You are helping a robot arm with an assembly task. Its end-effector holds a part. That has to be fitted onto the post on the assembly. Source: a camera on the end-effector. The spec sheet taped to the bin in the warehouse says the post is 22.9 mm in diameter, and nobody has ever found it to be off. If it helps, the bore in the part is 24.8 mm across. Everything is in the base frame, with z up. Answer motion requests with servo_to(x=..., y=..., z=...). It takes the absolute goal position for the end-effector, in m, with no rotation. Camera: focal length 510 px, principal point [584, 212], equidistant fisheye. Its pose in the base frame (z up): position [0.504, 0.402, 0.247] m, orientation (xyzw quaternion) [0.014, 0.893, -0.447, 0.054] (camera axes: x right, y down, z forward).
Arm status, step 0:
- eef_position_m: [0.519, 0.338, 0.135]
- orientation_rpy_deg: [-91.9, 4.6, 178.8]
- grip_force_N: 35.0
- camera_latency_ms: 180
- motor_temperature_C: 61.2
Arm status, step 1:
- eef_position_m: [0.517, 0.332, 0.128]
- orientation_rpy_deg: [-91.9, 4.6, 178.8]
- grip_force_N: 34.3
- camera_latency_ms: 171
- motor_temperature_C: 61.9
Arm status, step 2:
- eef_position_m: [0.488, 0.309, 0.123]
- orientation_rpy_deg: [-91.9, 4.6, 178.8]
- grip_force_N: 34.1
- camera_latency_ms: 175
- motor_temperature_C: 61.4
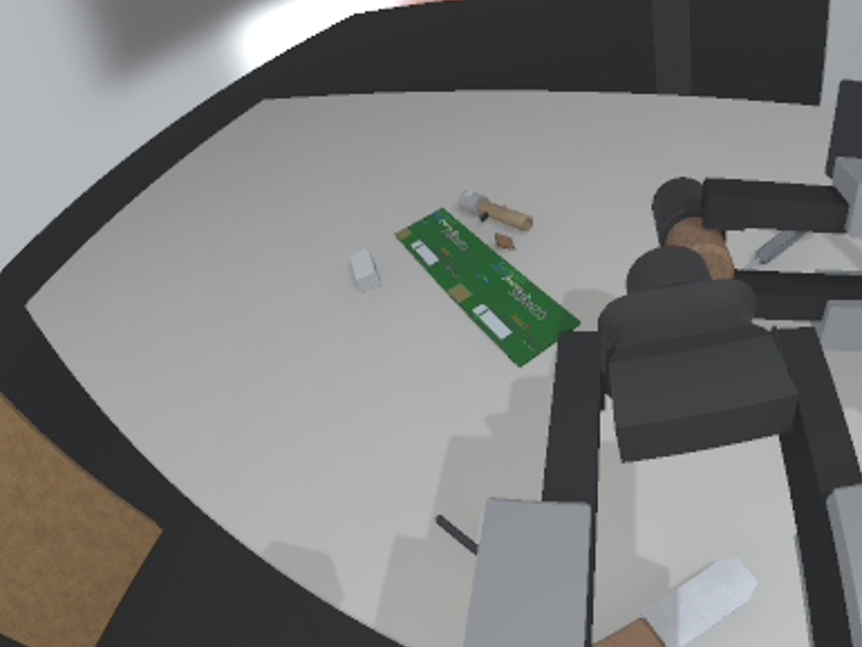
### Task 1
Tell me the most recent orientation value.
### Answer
[-91.9, 4.6, 178.8]
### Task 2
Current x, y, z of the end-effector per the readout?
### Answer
[0.488, 0.309, 0.123]
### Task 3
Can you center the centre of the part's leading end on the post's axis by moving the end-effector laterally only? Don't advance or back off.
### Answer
servo_to(x=0.474, y=0.309, z=0.123)
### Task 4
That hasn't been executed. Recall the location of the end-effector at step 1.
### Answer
[0.517, 0.332, 0.128]
